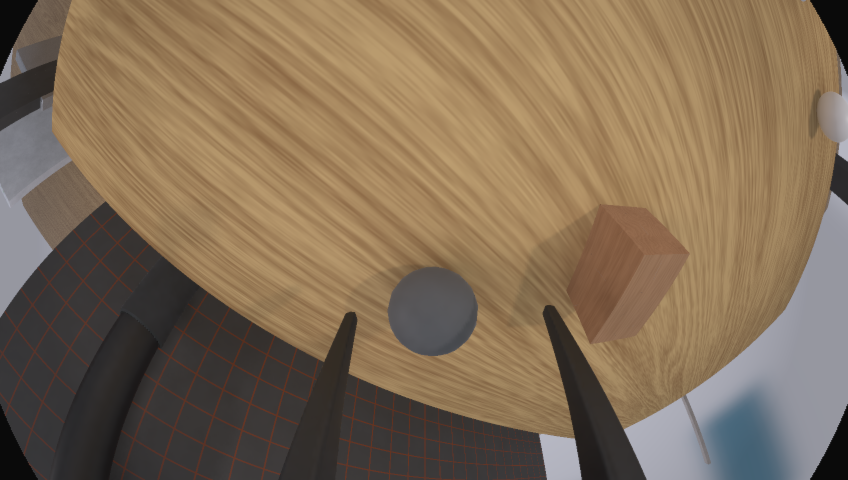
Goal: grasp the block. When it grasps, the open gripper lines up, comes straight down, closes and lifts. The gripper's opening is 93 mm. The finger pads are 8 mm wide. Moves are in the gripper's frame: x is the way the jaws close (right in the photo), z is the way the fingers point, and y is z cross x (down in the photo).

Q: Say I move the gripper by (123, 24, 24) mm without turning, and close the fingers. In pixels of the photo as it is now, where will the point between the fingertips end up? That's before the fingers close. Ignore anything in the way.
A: (619, 294)

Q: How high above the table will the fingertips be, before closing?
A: 35 mm

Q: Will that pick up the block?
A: Yes.

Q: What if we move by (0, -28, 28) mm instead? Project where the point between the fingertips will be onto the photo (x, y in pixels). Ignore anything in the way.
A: (450, 232)

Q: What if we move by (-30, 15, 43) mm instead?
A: (399, 277)

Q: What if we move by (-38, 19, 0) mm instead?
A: (378, 338)

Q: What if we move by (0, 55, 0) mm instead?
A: (448, 369)

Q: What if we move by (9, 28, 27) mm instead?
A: (462, 309)

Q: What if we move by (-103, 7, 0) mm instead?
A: (265, 318)

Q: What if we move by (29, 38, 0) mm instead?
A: (498, 352)
